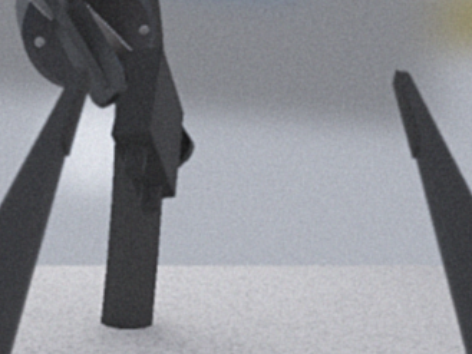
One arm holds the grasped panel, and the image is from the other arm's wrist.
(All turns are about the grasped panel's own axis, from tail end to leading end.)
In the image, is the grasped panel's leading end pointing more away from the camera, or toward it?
toward

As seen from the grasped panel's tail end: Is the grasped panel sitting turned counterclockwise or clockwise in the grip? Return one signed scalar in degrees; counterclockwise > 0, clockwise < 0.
24

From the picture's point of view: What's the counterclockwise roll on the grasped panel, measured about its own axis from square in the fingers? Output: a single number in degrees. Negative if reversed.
-24
